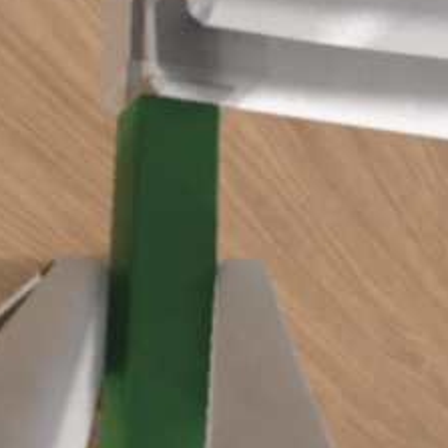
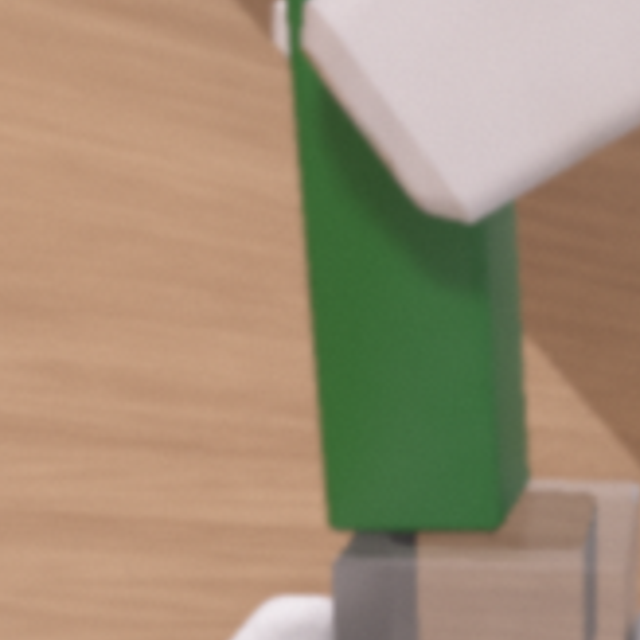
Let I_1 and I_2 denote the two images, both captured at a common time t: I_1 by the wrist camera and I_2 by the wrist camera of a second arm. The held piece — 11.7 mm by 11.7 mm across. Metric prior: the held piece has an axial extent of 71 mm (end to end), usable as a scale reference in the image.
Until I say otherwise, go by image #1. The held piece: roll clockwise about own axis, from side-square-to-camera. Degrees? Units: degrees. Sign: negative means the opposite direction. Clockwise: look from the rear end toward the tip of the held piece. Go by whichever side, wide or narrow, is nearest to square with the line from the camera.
18.9
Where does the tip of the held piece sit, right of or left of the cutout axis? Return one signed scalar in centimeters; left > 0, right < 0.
0.16
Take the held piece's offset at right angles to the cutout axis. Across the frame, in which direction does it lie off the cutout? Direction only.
left
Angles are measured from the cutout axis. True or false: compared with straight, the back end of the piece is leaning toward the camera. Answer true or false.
false
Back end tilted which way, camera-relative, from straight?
Away from the camera.
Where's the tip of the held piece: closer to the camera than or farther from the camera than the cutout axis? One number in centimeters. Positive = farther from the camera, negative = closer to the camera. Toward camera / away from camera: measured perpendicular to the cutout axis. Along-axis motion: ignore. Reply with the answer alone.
0.41
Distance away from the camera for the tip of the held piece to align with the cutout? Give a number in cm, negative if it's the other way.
-0.41
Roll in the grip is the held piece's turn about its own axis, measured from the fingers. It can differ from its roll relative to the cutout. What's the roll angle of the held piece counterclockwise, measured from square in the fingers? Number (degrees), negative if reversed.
-23.5
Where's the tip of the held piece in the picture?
[167, 109]
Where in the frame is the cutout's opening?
[179, 96]
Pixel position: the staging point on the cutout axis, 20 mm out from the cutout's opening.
[177, 242]
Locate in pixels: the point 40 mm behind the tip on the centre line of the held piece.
[156, 411]
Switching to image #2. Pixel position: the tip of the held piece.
[432, 507]
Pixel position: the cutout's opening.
[496, 517]
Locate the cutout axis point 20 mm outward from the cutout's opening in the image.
[494, 220]
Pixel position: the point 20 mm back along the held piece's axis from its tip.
[412, 211]
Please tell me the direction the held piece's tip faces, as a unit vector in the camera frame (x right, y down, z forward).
[0.04, 0.98, 0.21]
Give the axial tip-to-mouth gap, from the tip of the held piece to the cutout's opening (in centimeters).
0.04 cm
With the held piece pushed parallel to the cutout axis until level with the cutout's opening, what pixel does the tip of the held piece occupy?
[432, 513]
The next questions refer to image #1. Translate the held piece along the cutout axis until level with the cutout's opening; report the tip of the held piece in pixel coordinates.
[167, 106]
